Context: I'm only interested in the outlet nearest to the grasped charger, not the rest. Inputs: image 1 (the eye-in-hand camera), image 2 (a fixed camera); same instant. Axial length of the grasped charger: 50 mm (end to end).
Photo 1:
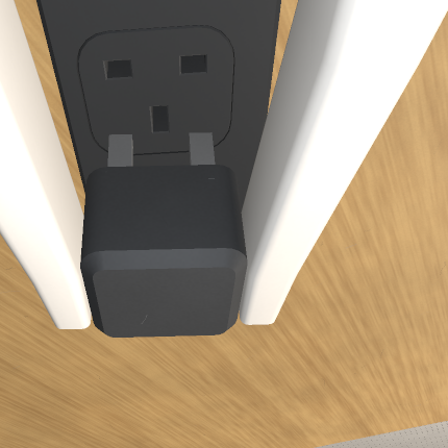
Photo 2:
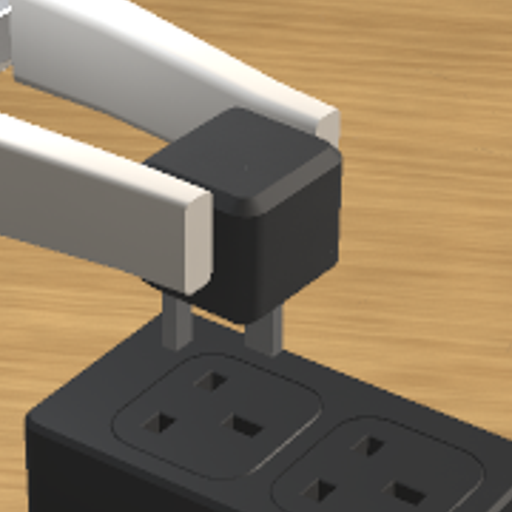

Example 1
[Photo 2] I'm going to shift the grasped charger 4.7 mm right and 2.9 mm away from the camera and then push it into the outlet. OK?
No. That move goes the wrong way. Twist the grasped charger 3 deg counterclockwise, as seen from its rear end. Shift the grasped charger 4.7 mm left and 2.9 mm away from the camera. Then slide it straight in.
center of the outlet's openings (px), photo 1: (158, 97)
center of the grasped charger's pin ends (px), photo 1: (161, 166)
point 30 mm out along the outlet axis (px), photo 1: (159, 164)
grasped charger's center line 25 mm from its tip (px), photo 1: (163, 230)
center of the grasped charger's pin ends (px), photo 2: (238, 338)
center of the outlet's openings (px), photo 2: (217, 414)
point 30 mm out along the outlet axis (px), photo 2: (218, 310)
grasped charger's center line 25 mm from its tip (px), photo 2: (239, 247)
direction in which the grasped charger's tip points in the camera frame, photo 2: [-0.06, 0.78, 0.62]
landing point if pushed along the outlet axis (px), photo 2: (236, 421)
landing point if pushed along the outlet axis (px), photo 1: (160, 114)
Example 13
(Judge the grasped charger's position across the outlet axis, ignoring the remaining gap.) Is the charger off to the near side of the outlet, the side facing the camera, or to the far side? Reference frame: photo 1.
far
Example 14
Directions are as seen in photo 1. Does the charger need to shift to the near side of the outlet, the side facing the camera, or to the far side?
near
